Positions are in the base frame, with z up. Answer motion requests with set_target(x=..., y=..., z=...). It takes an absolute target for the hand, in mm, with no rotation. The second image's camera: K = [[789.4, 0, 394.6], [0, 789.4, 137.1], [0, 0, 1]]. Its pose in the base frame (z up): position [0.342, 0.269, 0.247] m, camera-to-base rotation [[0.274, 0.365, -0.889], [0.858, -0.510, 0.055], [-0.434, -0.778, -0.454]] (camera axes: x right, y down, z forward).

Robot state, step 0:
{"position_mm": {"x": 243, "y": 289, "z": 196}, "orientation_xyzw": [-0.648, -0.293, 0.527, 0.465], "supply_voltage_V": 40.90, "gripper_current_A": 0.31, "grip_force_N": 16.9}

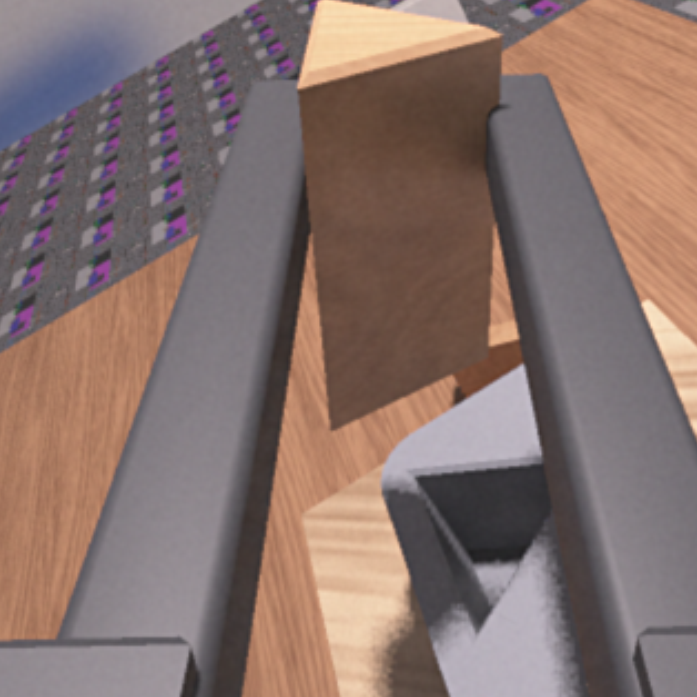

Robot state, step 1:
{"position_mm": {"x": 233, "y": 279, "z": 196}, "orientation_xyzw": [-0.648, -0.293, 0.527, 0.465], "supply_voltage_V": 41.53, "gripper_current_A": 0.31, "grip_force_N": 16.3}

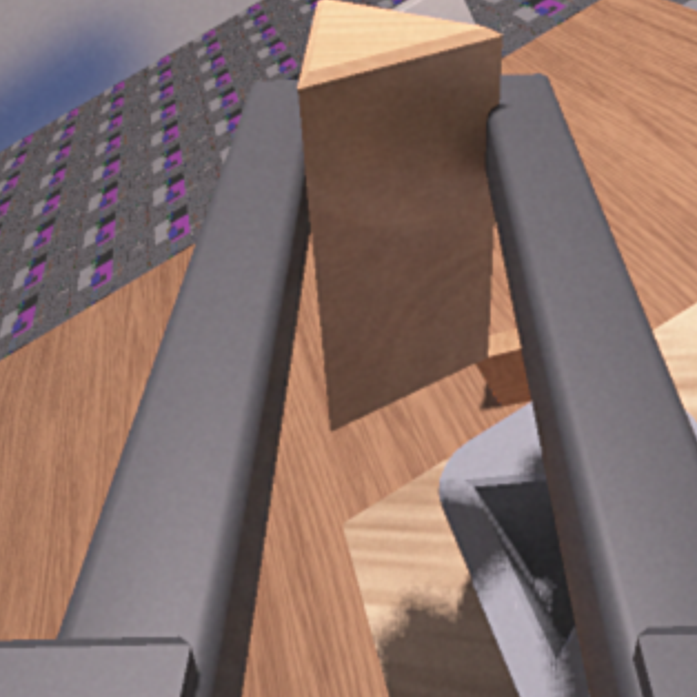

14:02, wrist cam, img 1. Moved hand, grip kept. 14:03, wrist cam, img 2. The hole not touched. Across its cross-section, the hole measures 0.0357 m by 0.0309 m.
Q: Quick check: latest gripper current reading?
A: 0.31 A
